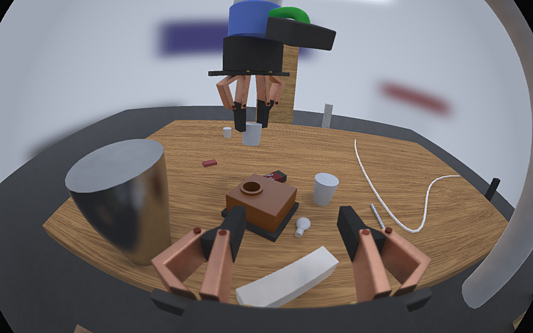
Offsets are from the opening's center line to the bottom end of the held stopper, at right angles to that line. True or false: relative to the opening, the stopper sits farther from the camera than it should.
True

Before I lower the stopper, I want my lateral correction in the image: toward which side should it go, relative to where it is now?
The right.

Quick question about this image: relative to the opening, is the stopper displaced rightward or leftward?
It's displaced leftward.

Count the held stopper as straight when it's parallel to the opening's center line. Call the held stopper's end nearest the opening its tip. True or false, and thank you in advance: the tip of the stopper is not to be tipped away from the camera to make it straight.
False

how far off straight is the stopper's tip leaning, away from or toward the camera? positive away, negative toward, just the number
-7.6°

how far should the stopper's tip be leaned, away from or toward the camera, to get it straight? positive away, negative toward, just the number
+7.6°
